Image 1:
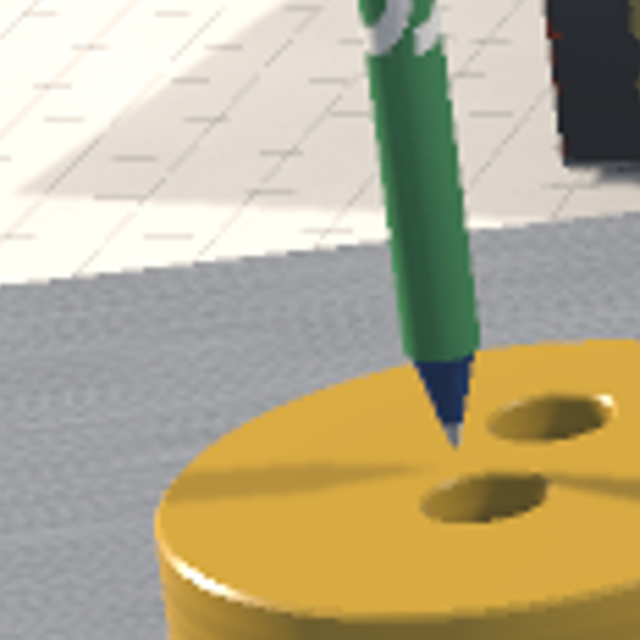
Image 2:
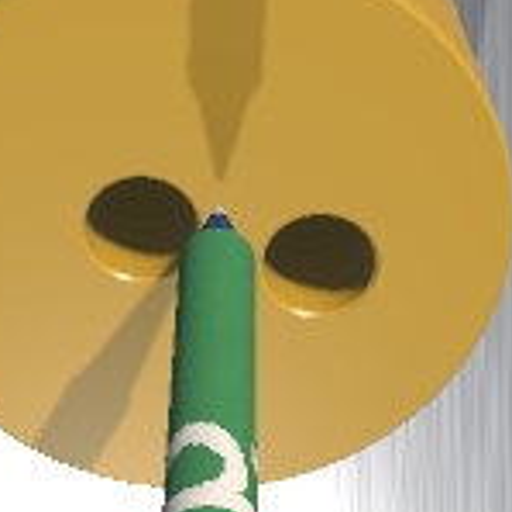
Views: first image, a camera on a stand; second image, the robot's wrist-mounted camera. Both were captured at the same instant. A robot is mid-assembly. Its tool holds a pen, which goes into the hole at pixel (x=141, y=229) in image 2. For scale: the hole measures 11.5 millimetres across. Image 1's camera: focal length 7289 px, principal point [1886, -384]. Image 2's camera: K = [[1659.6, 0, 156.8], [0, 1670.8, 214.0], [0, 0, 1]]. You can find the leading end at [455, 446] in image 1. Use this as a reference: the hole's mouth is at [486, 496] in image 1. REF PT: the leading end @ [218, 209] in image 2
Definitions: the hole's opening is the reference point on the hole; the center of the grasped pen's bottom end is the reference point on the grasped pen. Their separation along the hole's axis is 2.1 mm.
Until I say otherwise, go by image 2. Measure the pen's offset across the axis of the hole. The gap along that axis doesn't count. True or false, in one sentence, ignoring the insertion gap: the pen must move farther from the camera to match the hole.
True, it must move farther from the camera.
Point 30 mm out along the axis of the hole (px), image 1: [448, 188]
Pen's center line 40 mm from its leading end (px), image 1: [403, 42]
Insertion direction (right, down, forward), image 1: [0.06, 0.96, 0.28]
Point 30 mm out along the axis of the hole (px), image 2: [134, 403]
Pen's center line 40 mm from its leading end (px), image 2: [211, 458]
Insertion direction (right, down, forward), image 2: [0.01, -0.48, 0.88]
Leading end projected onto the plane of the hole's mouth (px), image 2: [218, 199]
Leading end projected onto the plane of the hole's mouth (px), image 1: [457, 466]
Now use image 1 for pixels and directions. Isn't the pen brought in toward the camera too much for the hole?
No
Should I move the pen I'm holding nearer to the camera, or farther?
I should move it nearer.
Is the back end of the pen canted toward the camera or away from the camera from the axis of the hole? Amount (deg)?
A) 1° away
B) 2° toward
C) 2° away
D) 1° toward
B
